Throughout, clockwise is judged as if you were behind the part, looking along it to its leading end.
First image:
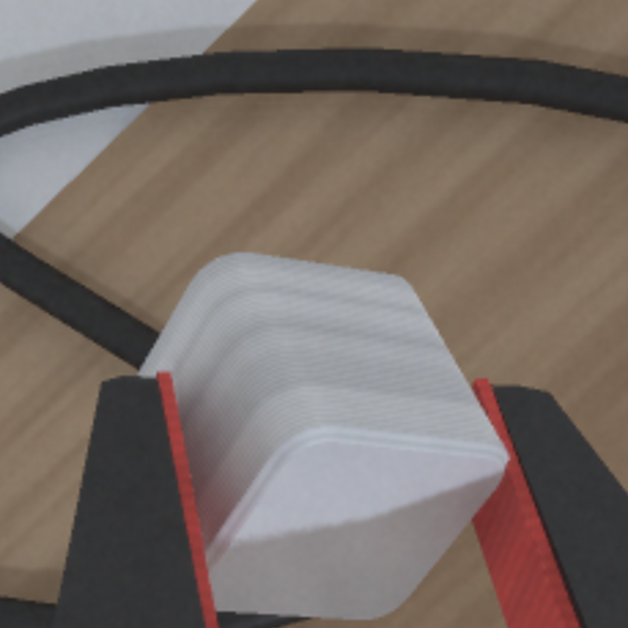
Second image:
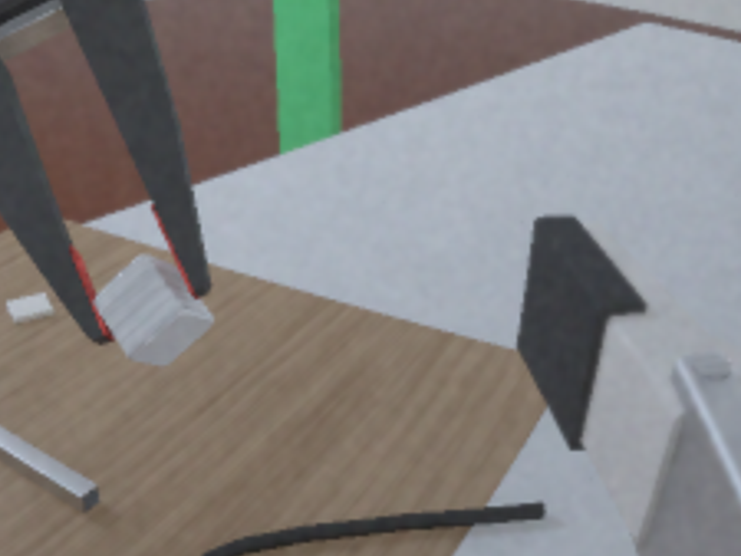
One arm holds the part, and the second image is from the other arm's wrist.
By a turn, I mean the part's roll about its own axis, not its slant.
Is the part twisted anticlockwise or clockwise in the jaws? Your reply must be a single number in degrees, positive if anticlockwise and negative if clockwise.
-16
